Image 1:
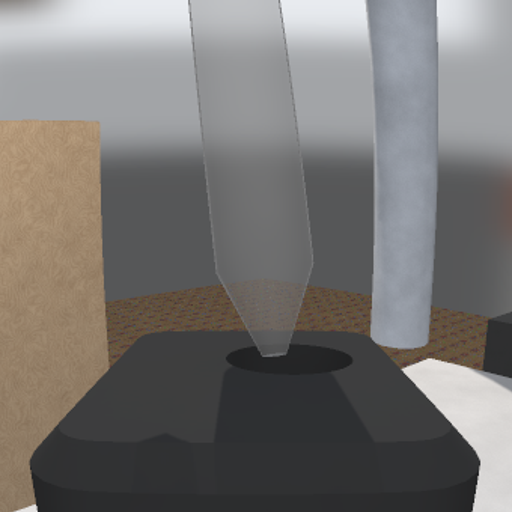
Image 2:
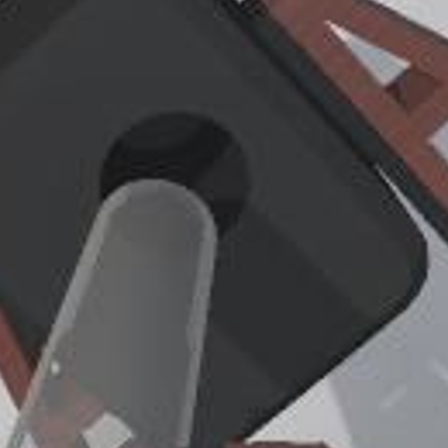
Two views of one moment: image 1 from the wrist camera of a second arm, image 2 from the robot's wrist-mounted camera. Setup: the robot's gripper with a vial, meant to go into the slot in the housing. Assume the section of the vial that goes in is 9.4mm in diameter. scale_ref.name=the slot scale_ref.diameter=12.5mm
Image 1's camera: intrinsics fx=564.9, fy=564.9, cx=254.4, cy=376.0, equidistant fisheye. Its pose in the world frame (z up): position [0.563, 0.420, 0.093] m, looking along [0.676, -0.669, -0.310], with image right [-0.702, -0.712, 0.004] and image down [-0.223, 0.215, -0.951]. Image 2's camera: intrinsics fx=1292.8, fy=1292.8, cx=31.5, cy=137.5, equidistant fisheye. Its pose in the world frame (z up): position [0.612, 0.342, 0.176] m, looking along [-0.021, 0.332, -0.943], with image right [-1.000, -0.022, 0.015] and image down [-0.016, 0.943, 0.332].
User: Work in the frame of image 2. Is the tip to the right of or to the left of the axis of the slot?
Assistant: left
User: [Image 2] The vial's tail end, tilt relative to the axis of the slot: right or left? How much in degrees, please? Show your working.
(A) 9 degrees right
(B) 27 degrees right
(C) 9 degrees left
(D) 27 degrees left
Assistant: Tip at [164, 200]
30 mm back along its center line: [121, 365]
If it were straight, that would be at [202, 374]
The difference has a component of 76.7 px left
At about 16.48 px/mm, that's 76.7 / 16.48 = 4.7 mm
Its tail end leans asin(4.7 / 30) = 9° that way, so its tip points right
So: C
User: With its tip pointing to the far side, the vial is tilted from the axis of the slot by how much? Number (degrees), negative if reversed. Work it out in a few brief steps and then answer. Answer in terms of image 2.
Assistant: Tip at [164, 200]
30 mm back along its center line: [121, 365]
If it were straight, that would be at [202, 374]
The difference has a component of 23.7 px to the near side
At about 14.41 px/mm, that's 23.7 / 14.41 = 1.6 mm
Its tail end leans asin(1.6 / 30) = 3° that way, so its tip points to the far side
So: +3
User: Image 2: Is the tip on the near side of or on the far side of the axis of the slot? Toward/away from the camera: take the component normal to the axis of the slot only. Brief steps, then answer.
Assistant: Image 2: tip at [164, 200], slot at [174, 184]
Image 1: tip at [274, 355], slot at [289, 357]
Let g be the gap along the axis, d the offset away from image 2's camera, and s the offset to the right in image 2
s ≈ -1.2 mm
In image 2 it looks 1.0 mm out along the axis: 0.35 g + 0.94 d + 0.01 s = 1.0
In image 1 it looks 0.2 mm out along the axis: 0.97 g - 0.21 d - 0.1 s = 0.2
Solving: g = 0.3 mm, d = 1.0 mm
So: far side
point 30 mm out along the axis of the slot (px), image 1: [290, 50]
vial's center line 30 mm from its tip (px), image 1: [241, 60]
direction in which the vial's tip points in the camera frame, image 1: [0.11, 0.98, 0.15]
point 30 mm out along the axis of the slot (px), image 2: [217, 353]
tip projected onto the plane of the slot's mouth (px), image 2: [163, 199]
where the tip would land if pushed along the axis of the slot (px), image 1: [274, 358]
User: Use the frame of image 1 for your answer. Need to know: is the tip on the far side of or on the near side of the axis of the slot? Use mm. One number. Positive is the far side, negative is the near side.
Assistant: -0.4
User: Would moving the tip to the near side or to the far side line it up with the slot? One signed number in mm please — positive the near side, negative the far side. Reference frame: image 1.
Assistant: -0.4
